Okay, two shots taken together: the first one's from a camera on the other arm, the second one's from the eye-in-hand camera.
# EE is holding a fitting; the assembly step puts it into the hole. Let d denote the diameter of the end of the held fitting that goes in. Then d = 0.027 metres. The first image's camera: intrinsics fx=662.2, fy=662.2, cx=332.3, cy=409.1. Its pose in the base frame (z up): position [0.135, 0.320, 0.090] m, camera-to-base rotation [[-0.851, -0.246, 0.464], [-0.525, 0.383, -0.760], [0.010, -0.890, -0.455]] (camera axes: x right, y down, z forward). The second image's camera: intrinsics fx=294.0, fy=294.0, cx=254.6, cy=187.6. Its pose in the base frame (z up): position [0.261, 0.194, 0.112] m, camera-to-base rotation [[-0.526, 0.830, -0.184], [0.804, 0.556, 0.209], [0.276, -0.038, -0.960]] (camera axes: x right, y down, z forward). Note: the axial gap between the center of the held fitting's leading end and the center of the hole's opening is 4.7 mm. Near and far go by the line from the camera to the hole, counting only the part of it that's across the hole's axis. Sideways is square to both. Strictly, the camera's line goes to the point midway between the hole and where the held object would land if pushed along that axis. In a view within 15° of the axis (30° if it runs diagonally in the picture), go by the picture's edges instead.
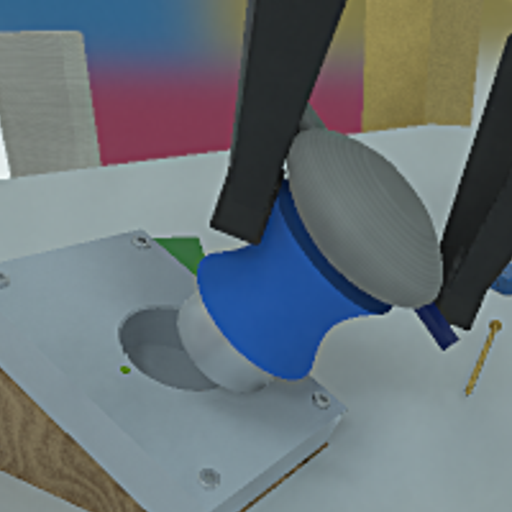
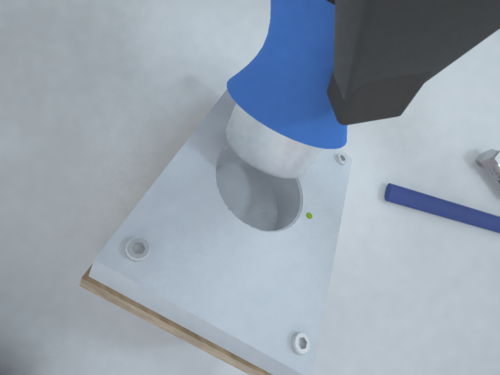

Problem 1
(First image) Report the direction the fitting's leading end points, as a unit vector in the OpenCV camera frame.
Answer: [-0.72, 0.51, 0.47]
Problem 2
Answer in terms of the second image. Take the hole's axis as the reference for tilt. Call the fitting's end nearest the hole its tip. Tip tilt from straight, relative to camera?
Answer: 13.0° toward the camera.
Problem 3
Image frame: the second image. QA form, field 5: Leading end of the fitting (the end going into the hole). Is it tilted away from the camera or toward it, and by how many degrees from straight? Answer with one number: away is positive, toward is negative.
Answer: -13.0°
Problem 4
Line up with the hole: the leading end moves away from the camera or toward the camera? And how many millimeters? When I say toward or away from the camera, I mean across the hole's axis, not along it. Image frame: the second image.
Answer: toward, 7 mm
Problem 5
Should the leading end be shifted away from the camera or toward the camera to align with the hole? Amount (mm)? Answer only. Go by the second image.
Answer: toward, 7 mm
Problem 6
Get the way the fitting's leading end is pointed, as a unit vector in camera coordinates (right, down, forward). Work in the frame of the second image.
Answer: [-0.39, 0.73, 0.57]
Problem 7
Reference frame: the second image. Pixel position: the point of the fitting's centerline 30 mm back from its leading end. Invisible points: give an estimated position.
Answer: (321, 46)
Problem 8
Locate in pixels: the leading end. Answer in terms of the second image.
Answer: (268, 149)
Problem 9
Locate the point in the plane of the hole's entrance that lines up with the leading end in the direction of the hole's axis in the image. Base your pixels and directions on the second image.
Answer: (260, 157)
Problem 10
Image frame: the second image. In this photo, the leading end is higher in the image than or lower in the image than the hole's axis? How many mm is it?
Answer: higher, 6 mm
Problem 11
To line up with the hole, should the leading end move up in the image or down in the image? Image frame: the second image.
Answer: down
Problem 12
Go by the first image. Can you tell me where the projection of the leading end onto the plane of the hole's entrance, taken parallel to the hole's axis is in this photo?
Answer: (215, 361)
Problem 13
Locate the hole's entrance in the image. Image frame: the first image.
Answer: (181, 345)
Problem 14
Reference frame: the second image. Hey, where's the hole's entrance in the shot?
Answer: (262, 183)
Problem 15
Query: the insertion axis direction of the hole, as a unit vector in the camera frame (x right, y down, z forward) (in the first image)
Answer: [-0.42, 0.66, 0.62]
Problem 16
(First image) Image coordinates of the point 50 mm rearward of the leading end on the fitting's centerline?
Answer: (379, 209)
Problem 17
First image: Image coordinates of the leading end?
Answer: (222, 347)
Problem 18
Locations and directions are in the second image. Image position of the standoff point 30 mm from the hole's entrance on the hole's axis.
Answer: (334, 119)
